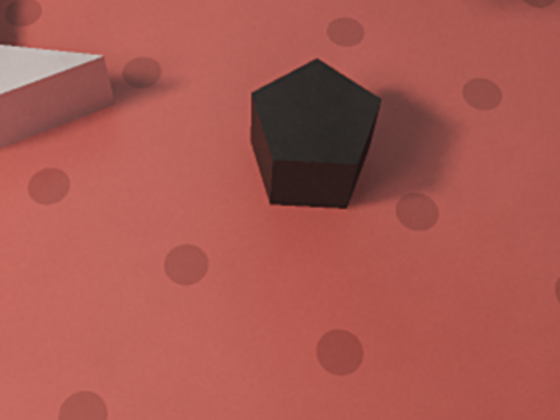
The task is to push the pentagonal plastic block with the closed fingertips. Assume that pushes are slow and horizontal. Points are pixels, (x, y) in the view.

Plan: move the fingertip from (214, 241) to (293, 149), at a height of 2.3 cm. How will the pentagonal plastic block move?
It slides along with almost no turn.
